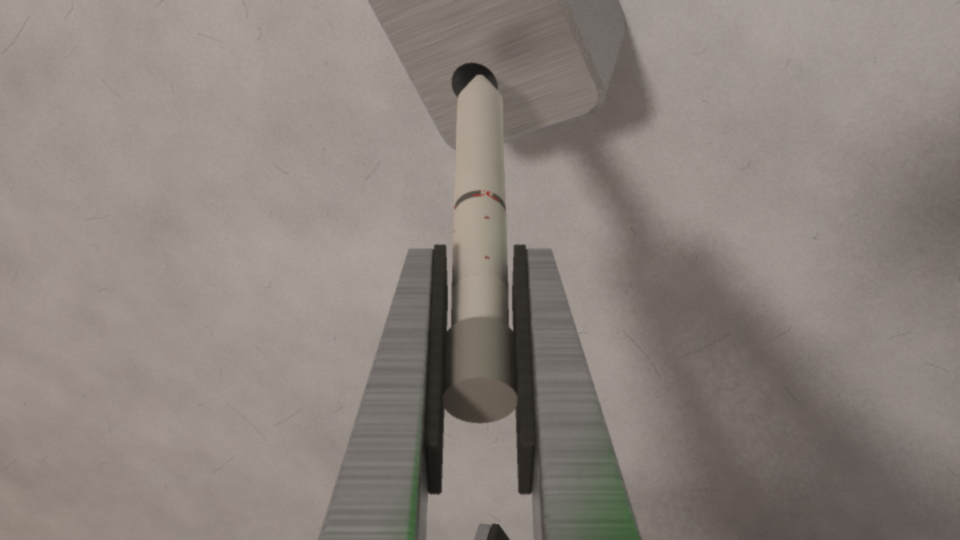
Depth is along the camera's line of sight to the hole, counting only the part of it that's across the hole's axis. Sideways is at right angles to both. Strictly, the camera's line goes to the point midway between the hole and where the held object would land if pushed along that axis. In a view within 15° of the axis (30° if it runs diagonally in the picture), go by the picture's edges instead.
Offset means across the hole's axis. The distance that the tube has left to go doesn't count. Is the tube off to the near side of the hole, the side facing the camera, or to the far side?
near
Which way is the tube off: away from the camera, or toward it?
toward
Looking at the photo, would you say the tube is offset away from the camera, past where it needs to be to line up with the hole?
No
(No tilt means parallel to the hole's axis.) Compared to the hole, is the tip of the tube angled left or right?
Left.
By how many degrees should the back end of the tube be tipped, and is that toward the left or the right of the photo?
16°, toward the left.
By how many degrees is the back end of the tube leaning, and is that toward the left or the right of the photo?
16°, toward the right.
